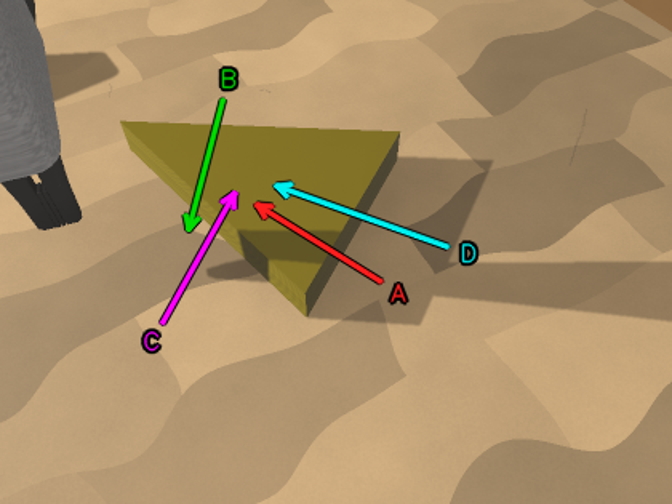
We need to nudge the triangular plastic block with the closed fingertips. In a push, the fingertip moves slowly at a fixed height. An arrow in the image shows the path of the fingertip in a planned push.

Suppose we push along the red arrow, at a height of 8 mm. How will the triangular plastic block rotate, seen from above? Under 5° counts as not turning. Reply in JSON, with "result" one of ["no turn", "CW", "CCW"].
{"result": "CW"}
